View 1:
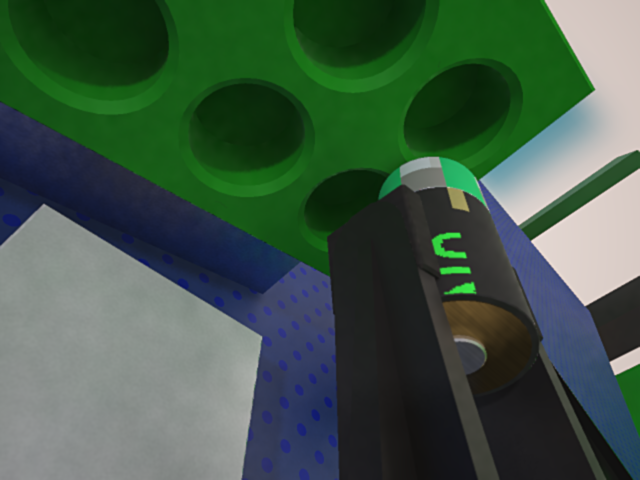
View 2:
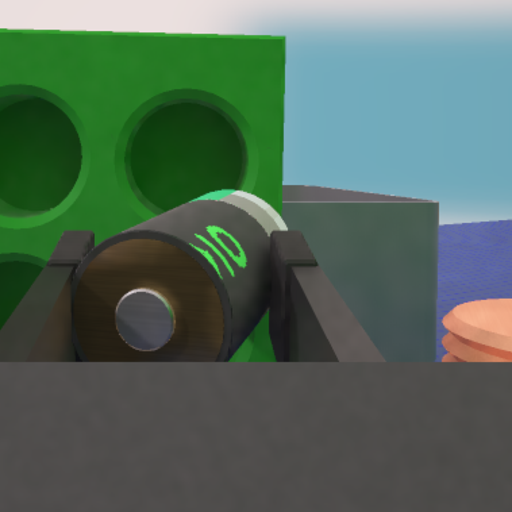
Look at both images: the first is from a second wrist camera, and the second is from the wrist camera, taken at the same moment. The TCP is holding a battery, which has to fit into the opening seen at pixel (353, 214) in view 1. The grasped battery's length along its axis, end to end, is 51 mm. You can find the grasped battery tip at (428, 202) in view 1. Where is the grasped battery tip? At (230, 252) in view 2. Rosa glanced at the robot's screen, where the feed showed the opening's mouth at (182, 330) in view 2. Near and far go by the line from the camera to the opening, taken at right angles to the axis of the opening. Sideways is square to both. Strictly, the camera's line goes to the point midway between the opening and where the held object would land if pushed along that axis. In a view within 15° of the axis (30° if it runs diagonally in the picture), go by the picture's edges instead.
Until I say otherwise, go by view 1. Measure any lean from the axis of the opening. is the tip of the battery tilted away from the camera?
yes
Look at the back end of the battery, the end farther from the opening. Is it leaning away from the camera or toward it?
Toward it
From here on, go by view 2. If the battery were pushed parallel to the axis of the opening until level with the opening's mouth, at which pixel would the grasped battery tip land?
(229, 249)
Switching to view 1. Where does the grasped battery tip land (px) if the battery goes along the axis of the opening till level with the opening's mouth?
(422, 191)
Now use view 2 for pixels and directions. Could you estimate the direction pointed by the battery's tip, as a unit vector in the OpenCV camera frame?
[0.30, -0.04, 0.95]
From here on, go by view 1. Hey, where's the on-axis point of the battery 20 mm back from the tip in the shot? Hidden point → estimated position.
(436, 247)
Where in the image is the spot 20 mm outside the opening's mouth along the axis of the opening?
(371, 268)
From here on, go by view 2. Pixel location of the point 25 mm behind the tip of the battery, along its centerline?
(195, 280)
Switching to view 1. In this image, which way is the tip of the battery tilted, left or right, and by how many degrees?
Right, 10 degrees
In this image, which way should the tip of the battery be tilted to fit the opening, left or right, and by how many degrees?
Left, 10 degrees
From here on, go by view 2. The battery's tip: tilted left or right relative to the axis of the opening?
Right
